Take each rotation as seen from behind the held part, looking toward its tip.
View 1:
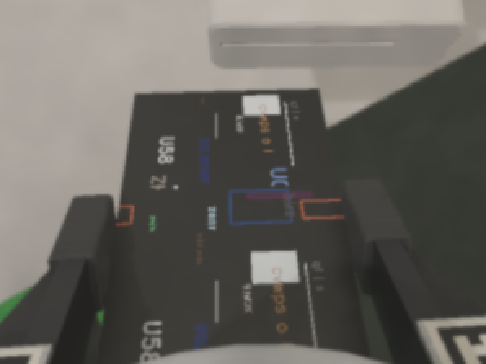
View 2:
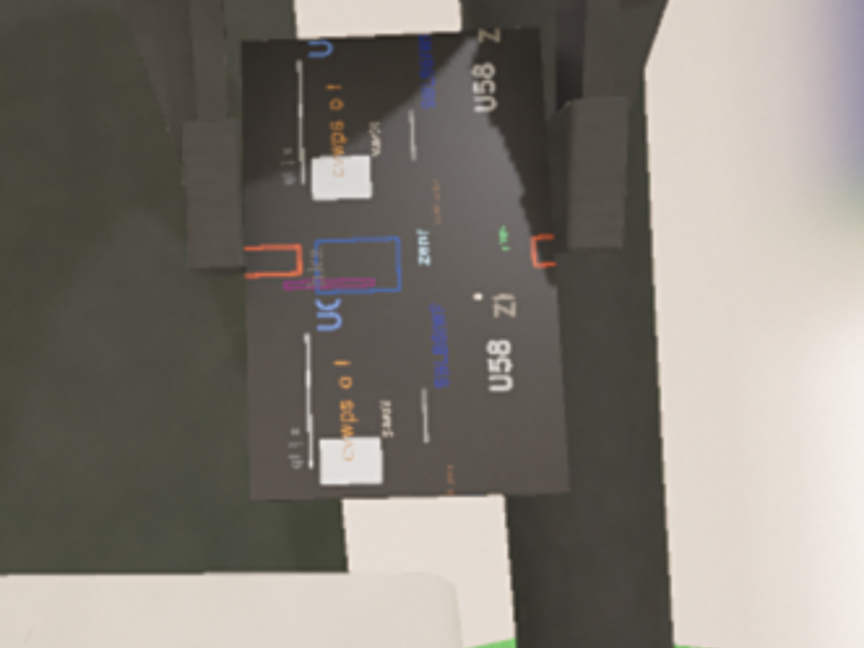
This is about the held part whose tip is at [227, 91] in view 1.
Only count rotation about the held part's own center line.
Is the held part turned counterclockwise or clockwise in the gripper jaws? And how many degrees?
Clockwise, 1°
